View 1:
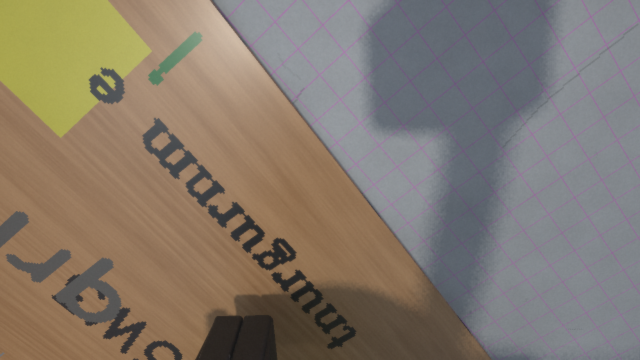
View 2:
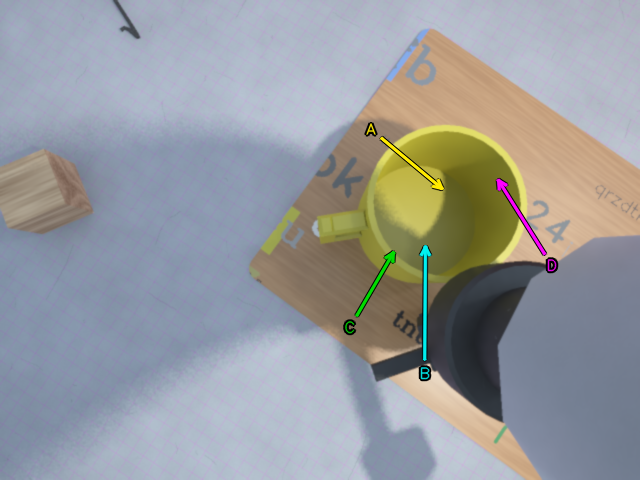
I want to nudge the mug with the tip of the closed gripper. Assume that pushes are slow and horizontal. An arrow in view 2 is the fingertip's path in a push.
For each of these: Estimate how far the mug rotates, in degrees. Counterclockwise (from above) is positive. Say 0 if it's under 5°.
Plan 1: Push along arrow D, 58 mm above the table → 30
